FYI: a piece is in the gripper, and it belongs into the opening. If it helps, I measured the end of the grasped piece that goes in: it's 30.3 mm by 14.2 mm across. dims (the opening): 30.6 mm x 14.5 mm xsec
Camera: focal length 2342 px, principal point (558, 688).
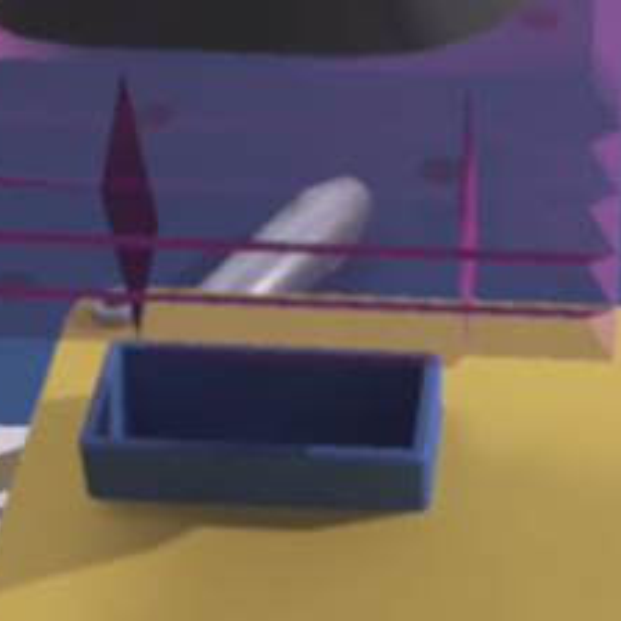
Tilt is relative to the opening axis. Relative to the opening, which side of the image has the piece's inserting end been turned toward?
Right
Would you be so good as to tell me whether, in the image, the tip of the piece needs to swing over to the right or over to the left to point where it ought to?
It needs to swing 3.0° over to the left.
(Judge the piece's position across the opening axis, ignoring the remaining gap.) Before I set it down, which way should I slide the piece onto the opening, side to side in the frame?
Left
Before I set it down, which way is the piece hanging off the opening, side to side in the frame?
Right
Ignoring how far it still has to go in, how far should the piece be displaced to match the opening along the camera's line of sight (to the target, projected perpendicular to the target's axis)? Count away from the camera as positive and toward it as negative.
-0.8 mm
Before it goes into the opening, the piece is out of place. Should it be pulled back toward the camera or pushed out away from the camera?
Pulled back
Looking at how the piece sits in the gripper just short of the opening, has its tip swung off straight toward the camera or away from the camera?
Its tip has swung 16.0° away from the camera.
